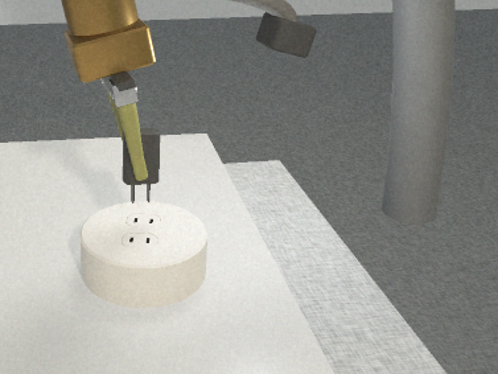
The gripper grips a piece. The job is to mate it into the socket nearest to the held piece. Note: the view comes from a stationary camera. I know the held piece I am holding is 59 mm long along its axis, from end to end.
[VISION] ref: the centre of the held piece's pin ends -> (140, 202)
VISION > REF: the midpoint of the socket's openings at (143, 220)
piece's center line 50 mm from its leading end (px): (141, 141)
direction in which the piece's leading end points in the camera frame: [-0.02, 0.97, 0.24]
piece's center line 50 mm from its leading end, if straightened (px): (140, 144)
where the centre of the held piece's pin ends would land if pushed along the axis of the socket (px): (140, 222)
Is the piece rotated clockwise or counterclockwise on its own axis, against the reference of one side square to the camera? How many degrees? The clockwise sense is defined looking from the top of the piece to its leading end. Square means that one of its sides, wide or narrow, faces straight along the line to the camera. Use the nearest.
Hard to tell from this view: somewhere between 6° counterclockwise and 41° counterclockwise. I'd look again from closer, or from another side.
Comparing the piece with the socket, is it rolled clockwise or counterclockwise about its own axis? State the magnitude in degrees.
Can't tell exactly from this view: probably between 5° clockwise and 30° counterclockwise. A closer look or another angle would help.
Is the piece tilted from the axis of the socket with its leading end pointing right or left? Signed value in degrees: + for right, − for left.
-1
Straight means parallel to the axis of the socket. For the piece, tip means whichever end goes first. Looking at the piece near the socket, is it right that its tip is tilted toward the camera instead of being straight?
Yes
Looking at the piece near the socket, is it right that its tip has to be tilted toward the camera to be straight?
No
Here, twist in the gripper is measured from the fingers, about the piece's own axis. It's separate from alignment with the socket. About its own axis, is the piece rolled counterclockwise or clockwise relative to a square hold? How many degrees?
Hard to tell from this view: somewhere between 30° clockwise and 5° counterclockwise. I'd look again from closer, or from another side.
